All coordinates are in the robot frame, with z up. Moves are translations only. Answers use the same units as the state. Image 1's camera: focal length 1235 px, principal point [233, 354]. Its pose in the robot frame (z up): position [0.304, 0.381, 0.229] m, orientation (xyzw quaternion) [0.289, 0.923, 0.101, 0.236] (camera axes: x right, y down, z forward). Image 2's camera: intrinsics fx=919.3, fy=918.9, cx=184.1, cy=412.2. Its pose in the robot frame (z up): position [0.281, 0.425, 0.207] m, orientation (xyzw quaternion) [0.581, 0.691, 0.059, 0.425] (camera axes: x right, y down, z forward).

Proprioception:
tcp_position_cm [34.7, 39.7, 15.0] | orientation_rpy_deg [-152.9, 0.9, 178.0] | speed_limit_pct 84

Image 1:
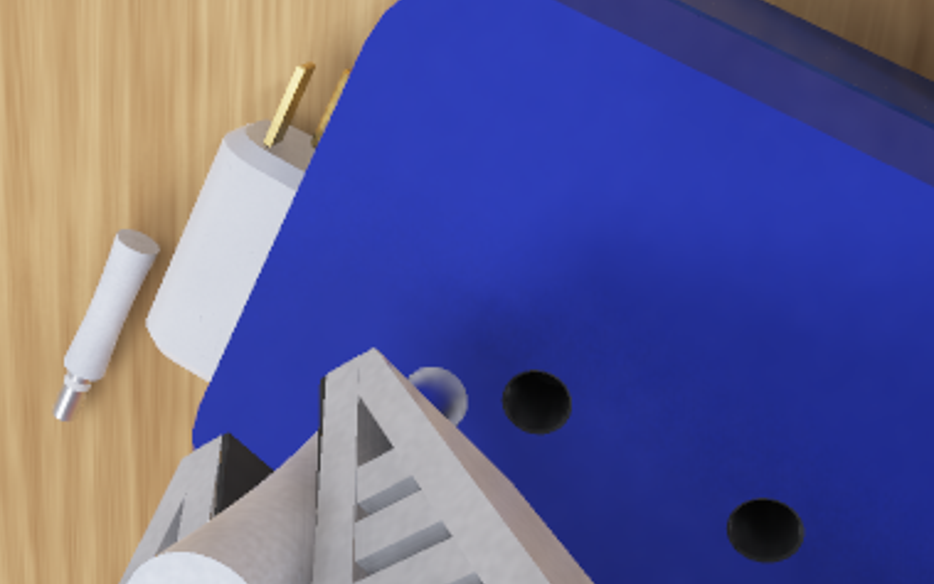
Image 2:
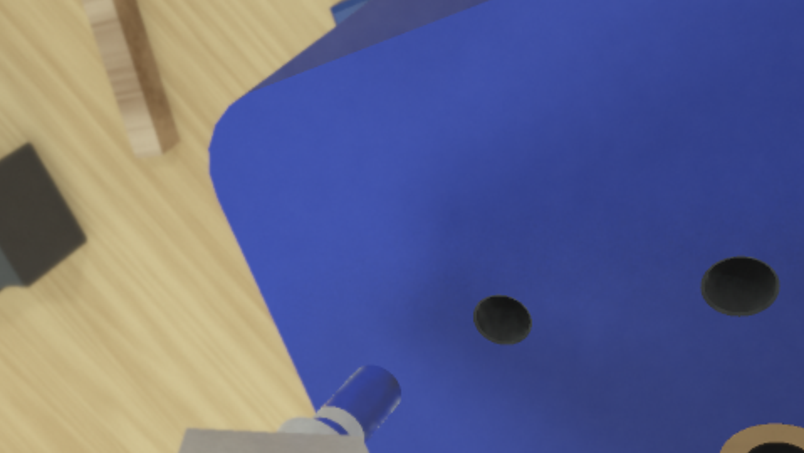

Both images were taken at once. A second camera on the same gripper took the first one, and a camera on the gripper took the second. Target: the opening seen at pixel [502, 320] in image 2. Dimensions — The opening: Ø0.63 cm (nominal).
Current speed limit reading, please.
84%
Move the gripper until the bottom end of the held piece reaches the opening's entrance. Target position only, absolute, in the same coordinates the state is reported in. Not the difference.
[34.5, 40.6, 13.3]
